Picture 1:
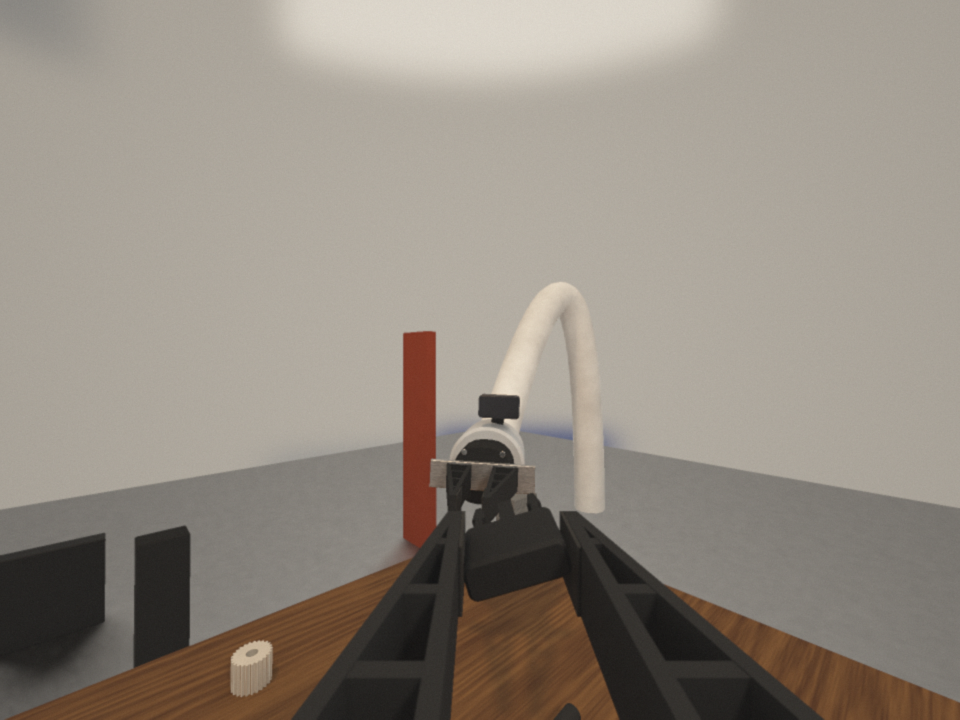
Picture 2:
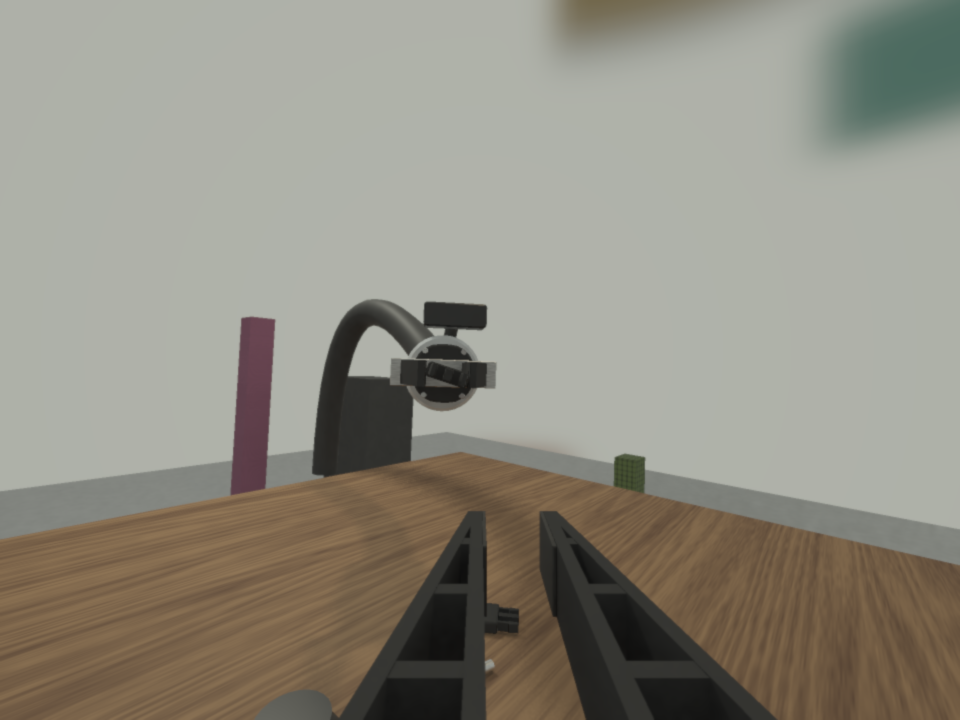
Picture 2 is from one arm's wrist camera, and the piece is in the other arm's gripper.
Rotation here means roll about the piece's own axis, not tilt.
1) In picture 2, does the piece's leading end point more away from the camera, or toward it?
toward
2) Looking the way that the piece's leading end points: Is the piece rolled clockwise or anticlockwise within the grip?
anticlockwise
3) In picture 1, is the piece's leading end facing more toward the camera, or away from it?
away
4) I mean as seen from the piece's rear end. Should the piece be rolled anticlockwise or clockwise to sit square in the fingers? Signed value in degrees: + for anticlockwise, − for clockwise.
-16.4
